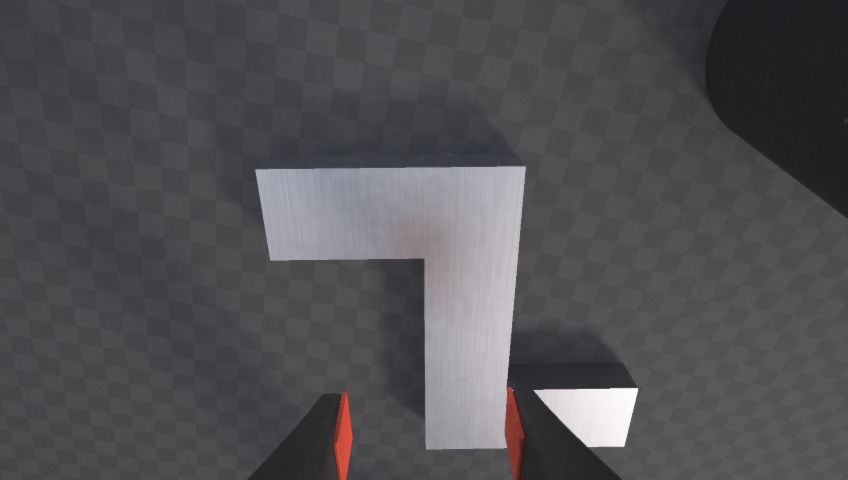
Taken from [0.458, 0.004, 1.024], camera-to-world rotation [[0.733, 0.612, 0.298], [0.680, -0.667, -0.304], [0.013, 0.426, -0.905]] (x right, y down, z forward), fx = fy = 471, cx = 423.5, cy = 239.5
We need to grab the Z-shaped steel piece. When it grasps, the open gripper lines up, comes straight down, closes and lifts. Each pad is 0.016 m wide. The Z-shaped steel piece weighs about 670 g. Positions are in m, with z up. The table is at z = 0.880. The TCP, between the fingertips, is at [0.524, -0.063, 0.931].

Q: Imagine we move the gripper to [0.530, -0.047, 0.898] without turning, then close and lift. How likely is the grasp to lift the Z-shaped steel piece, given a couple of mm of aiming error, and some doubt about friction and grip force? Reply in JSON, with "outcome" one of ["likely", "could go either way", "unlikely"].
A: {"outcome": "unlikely"}

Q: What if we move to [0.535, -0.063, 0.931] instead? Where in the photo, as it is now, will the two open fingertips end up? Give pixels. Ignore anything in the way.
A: [381, 435] and [533, 431]
